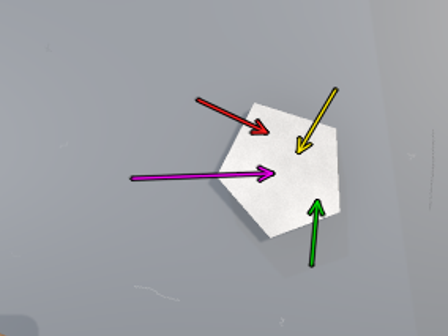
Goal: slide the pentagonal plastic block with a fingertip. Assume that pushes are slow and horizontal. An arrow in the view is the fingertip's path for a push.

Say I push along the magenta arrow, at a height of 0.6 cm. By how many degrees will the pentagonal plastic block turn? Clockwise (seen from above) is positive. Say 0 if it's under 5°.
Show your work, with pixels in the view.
The push goes from (132, 178) to (271, 173).
In the view, it goes mostly right.
The center of mass is at (285, 172).
The push's line passes through the center of mass.
Pushing right, through the center of mass, slides it with almost no turn.
Answer: 0
